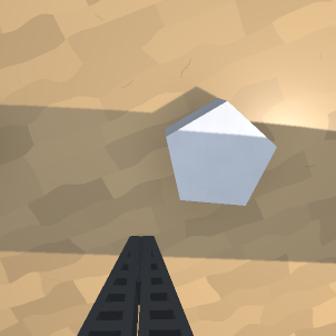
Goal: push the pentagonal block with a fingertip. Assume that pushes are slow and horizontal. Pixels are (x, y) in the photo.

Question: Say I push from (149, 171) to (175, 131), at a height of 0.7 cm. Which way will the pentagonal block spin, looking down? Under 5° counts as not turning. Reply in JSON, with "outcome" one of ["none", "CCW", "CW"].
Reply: {"outcome": "CW"}
